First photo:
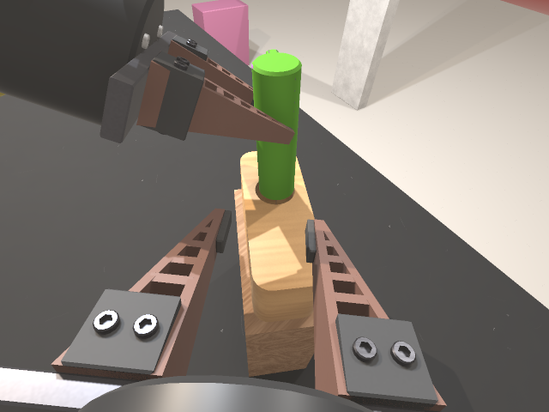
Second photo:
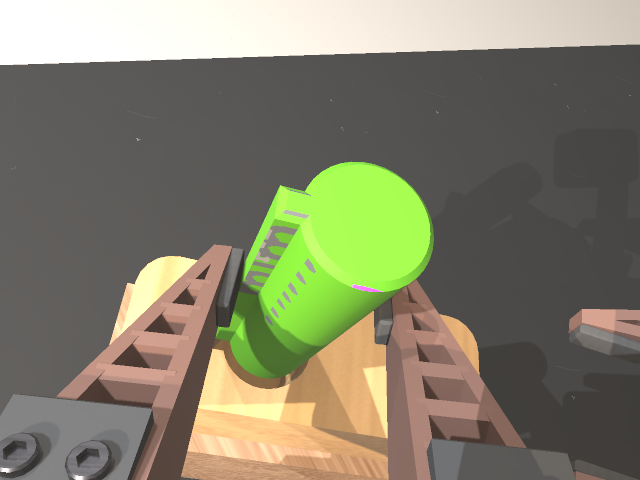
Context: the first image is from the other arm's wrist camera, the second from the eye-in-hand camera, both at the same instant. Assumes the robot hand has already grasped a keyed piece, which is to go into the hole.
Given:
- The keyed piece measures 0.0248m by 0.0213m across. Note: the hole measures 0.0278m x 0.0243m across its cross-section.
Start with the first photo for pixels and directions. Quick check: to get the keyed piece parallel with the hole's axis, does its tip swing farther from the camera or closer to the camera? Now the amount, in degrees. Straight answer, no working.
Farther, 1°
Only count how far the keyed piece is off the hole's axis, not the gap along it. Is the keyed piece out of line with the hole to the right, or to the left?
right
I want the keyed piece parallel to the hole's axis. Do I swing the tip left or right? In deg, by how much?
Left, 3°
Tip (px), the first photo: (276, 188)
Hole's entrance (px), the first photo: (275, 189)
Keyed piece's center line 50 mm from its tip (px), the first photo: (276, 116)
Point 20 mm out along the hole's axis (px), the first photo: (276, 165)
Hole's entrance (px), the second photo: (267, 343)
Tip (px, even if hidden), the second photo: (269, 339)
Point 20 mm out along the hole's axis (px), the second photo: (287, 320)
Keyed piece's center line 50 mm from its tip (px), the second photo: (321, 278)
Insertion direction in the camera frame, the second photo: [-0.31, 0.43, 0.85]
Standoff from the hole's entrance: 1 mm
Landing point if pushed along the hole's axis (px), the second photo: (268, 339)
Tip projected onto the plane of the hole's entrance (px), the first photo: (276, 189)
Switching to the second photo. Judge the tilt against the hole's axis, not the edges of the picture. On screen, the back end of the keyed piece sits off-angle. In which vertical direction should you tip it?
Up
